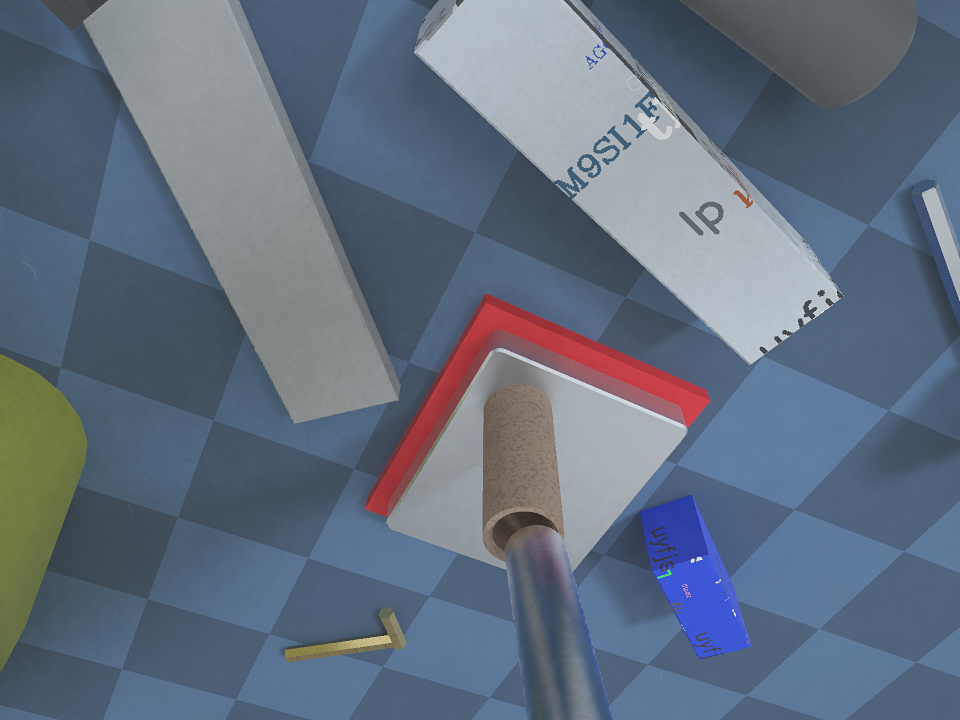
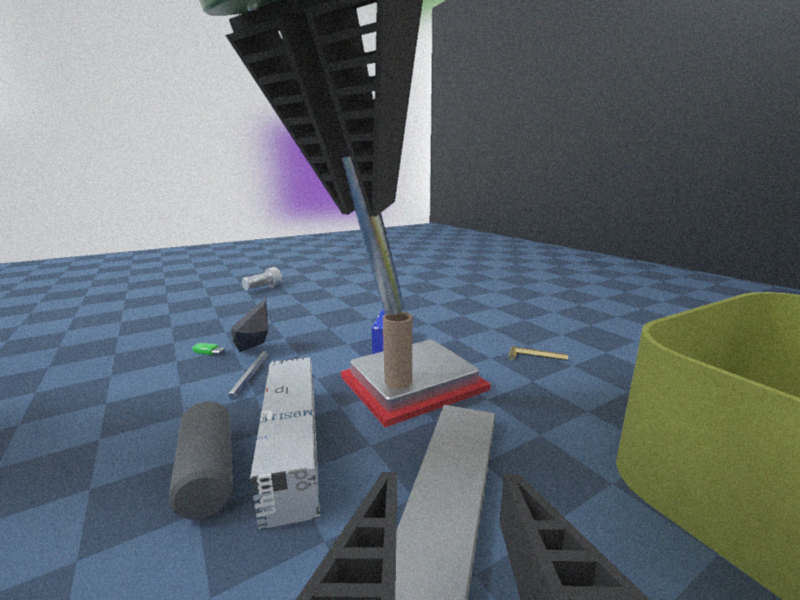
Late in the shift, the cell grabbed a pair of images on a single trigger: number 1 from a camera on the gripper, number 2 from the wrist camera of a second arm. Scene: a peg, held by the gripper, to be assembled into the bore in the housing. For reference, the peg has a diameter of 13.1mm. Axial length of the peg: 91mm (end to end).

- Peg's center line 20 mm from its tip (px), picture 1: x=546, y=607
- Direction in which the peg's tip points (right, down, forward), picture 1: [-0.04, -0.31, 0.95]
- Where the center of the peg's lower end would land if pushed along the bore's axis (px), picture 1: x=534, y=536
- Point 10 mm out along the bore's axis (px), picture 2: x=397, y=300
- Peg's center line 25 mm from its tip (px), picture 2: x=384, y=272
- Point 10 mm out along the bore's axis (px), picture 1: x=525, y=572
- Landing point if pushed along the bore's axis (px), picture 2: x=394, y=316
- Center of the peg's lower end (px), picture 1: x=535, y=552
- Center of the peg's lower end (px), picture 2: x=394, y=308

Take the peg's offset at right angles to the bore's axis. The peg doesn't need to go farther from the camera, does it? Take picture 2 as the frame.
No, it doesn't.

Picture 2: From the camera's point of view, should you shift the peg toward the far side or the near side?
The near side
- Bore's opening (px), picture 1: x=523, y=536
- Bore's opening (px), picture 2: x=397, y=316
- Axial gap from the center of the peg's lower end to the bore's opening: 4.6 mm

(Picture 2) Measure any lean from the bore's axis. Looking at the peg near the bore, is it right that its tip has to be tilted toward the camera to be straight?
Yes
